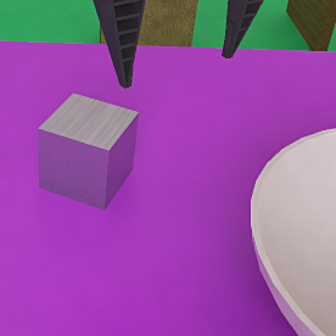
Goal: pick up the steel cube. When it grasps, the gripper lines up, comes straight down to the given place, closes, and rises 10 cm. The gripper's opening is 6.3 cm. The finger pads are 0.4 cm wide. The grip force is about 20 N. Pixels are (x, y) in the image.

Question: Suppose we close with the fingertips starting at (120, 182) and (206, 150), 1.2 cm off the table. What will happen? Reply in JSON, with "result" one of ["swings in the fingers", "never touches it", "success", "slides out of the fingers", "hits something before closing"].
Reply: {"result": "hits something before closing"}
